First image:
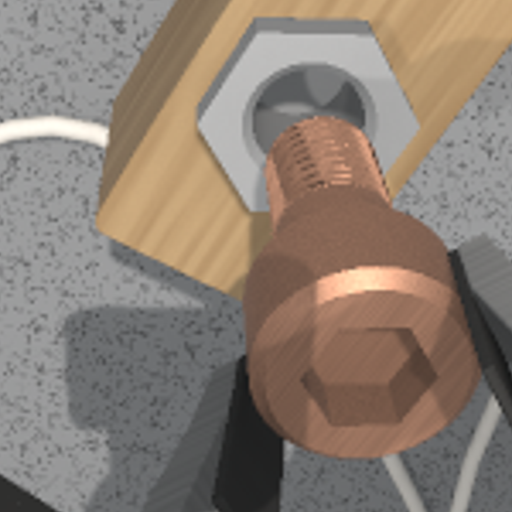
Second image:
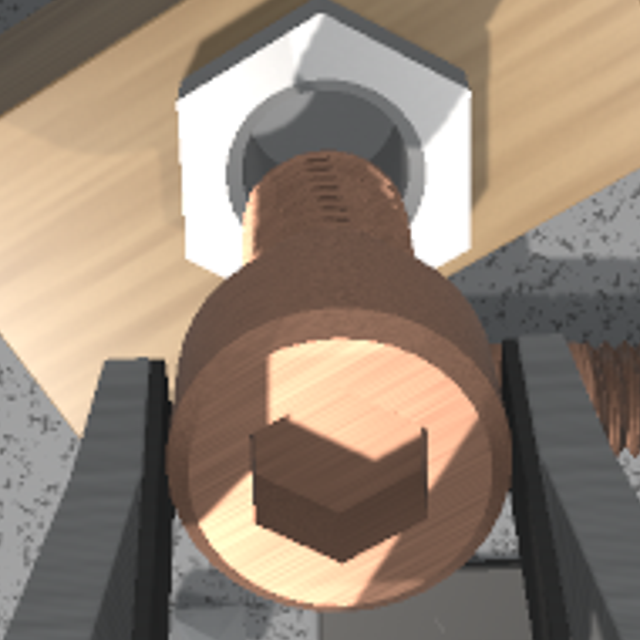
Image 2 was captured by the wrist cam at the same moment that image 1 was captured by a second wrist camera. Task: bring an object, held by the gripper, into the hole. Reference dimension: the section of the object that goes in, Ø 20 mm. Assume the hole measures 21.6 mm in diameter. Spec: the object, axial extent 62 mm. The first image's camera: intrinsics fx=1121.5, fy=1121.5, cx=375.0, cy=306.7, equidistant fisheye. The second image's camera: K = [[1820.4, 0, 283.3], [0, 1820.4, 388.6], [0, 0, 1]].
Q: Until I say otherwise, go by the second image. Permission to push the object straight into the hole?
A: Yes. It's lined up and straight, so push it straight in.
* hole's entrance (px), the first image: (309, 125)
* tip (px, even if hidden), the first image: (320, 165)
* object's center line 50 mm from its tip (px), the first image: (358, 327)
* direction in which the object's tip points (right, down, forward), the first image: [-0.14, -0.55, 0.82]
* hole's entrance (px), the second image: (325, 176)
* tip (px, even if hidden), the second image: (326, 225)
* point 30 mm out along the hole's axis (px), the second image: (331, 266)
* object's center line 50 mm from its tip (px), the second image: (336, 417)
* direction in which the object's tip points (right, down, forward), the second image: [0.00, -0.44, 0.90]
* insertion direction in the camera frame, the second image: [0.00, -0.44, 0.90]
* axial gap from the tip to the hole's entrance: 17.3 mm
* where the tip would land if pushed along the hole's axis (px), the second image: (323, 176)
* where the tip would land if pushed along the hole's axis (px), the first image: (311, 125)
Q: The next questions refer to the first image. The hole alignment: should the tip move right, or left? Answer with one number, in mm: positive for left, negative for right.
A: 0.3
